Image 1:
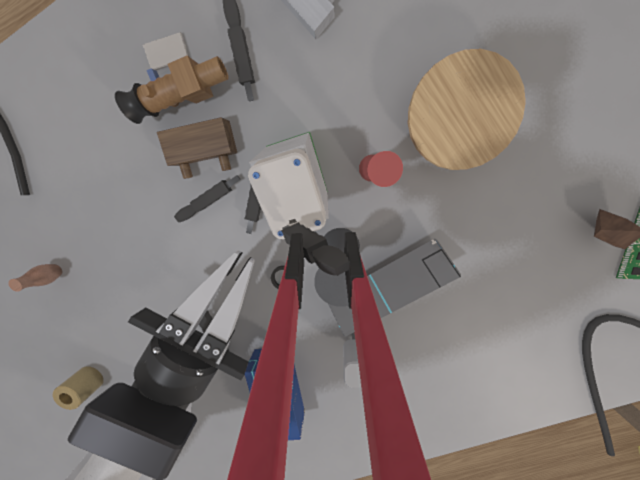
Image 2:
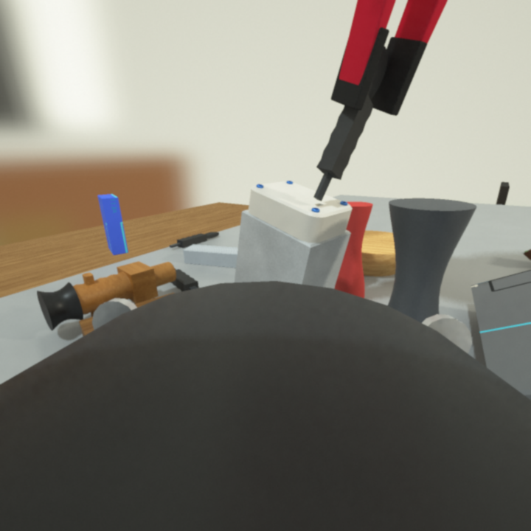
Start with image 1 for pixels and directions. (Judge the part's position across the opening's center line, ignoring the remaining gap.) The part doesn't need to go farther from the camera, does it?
No, it doesn't.
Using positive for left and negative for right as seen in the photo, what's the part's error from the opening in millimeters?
+3.2 mm
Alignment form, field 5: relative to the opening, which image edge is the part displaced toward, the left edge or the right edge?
Left edge
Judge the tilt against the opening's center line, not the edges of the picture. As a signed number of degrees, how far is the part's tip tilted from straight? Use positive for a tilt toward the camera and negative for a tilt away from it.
-18°
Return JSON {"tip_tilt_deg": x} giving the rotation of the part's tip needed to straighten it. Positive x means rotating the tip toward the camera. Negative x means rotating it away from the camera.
{"tip_tilt_deg": 18}
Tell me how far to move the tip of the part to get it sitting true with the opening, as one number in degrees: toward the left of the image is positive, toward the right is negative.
-20°
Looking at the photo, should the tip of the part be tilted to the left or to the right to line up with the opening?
To the right.
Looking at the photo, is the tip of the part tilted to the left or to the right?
To the left.
